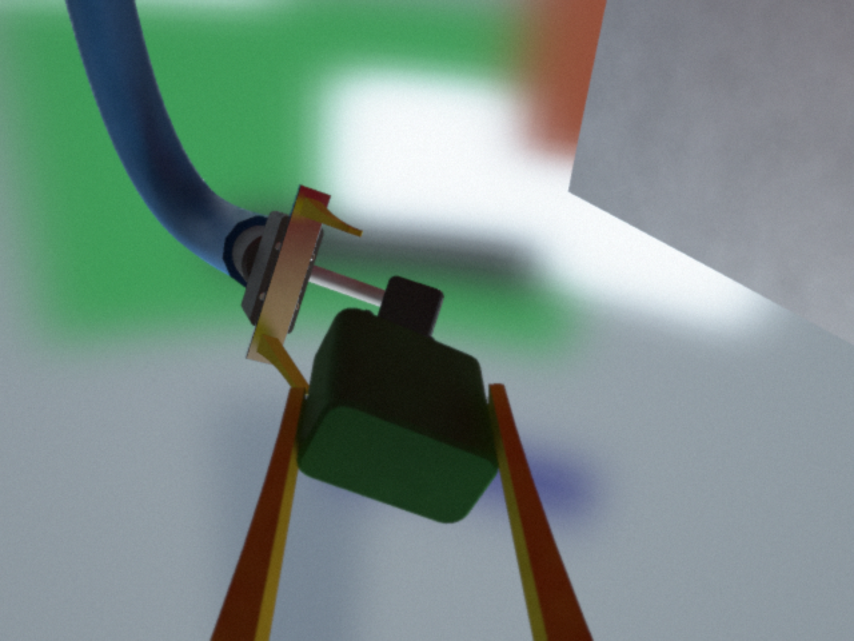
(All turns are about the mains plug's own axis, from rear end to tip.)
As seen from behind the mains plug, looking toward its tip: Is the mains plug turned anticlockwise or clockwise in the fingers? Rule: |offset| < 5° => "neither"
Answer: Clockwise

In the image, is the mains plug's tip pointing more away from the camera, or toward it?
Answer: Away

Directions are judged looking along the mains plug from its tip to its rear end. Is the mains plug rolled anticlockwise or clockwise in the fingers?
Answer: Anticlockwise

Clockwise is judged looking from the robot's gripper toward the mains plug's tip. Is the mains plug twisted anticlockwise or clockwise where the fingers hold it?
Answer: Clockwise

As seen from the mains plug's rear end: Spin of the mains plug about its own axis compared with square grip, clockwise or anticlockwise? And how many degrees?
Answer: 27° clockwise
